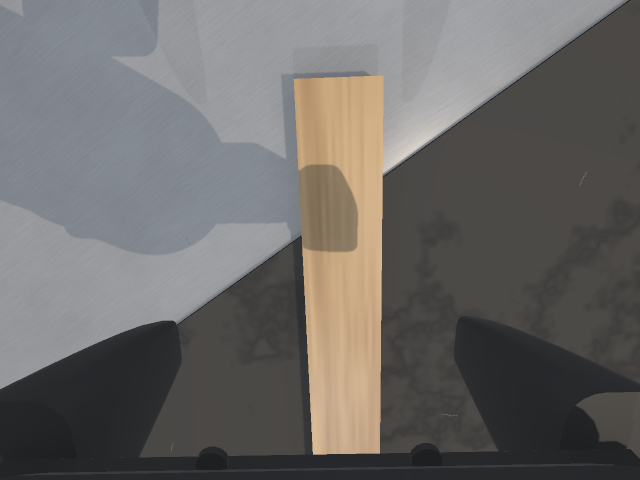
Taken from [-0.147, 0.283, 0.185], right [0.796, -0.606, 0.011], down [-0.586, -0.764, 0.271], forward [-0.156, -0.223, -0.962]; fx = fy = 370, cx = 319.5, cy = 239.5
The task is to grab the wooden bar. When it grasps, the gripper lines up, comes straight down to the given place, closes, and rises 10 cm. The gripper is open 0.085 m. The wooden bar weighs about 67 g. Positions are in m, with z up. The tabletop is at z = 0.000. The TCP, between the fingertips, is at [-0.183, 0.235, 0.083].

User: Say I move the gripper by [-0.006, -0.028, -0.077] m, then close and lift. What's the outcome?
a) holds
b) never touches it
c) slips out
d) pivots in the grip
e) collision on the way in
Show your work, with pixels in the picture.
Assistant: Open fingertips: [258, 307] and [419, 305]
Their height above the table: 0.006 m
Way in: clear.
The fingers overlap it by 0.007 m from their tips.
Width at the pads: 0.038 m
Once gripped, the pads press on it head-on.
Weight: about 67 g
Center of mass: [342, 308], 0.002 m horizontally from the middle of where it's gripped
The pads can hold that.
Answer: a

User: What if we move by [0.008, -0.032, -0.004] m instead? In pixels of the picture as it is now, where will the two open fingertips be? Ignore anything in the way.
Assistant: [268, 391] and [520, 387]

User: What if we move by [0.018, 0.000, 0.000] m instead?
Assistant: [223, 310] and [505, 306]

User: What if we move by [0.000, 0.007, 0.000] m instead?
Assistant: [164, 328] and [444, 324]

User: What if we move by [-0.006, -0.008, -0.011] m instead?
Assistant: [192, 351] and [439, 347]
